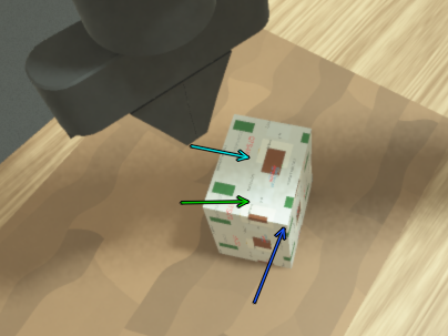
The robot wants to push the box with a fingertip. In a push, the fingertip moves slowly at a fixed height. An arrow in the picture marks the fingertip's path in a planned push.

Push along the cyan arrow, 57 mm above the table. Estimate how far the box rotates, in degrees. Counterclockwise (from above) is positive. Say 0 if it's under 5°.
-26
